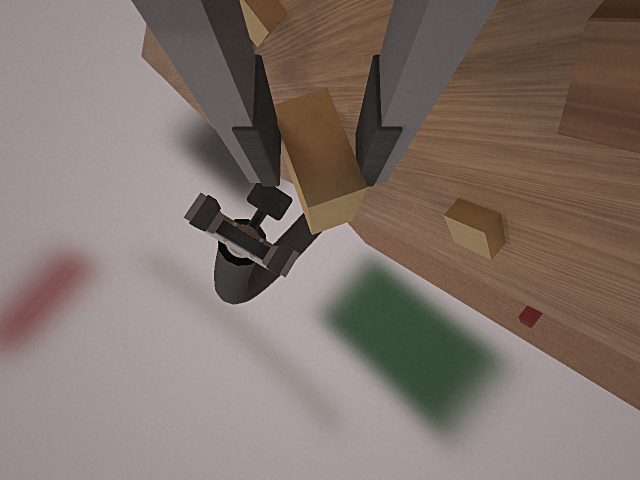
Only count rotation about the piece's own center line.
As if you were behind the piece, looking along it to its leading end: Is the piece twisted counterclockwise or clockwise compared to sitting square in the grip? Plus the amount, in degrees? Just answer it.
counterclockwise, 19.8 degrees

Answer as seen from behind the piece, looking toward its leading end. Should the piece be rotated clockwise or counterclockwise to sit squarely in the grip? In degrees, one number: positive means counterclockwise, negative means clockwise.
-19.8

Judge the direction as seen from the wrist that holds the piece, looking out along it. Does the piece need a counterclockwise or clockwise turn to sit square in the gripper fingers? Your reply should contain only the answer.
clockwise
